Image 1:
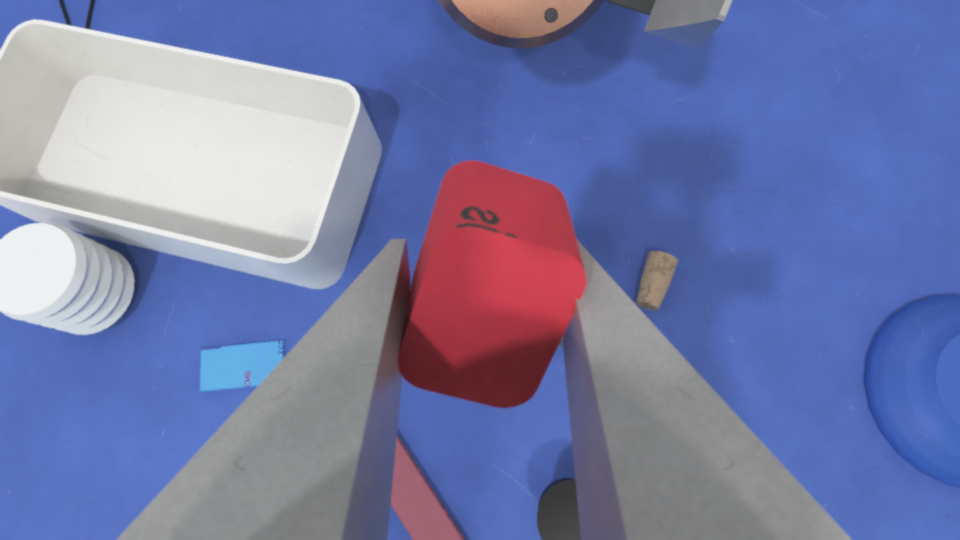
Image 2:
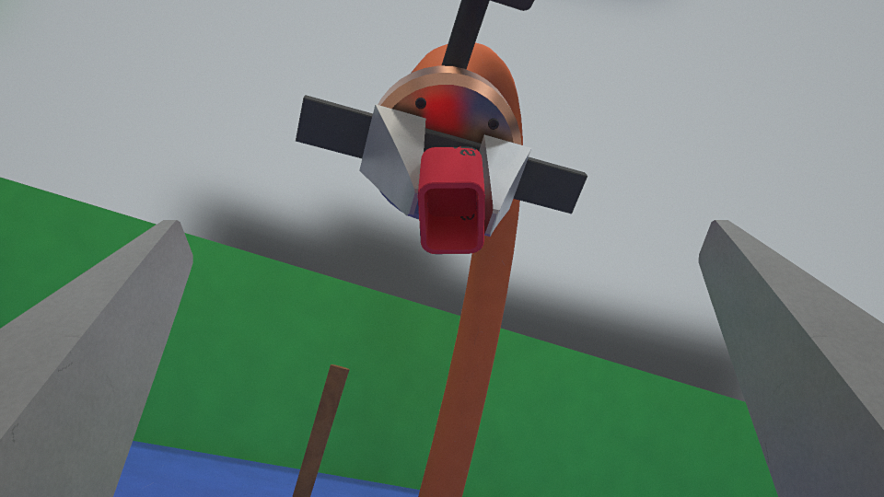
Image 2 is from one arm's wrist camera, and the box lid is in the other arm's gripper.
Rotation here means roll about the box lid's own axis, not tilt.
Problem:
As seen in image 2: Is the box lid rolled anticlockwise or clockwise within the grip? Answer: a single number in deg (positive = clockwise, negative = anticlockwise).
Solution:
-17.9
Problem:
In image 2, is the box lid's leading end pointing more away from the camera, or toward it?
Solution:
toward
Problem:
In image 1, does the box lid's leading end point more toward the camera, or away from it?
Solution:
away
